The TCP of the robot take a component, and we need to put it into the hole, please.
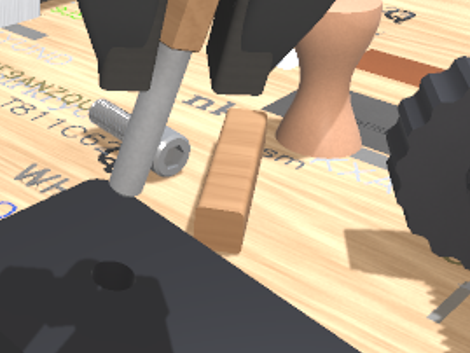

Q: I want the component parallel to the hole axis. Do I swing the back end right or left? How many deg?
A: left, 8.6 degrees
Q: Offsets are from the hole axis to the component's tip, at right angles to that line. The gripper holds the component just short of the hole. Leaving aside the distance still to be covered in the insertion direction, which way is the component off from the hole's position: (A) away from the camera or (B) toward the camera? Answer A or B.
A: A
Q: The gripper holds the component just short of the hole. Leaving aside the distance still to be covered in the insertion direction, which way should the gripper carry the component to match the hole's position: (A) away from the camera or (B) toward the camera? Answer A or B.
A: B
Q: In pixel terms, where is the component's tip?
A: (123, 190)
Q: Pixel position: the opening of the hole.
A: (113, 275)
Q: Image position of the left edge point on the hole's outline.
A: (91, 271)
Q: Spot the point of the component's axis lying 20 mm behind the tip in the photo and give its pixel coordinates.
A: (157, 95)
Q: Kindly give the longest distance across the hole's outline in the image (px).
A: 45 px
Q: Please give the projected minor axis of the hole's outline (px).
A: 29 px
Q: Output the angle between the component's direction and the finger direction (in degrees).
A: 22.9 degrees
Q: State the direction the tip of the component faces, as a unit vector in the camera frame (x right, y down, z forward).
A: [-0.22, 0.86, 0.47]
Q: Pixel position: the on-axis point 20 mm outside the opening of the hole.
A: (127, 184)
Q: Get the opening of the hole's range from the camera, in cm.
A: 18.5 cm
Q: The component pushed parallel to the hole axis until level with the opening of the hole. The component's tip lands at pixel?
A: (113, 258)
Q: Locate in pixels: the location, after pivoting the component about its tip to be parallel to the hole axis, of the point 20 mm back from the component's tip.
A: (139, 92)
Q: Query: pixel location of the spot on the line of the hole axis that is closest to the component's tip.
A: (124, 206)
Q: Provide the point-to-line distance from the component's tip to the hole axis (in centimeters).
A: 0.46 cm
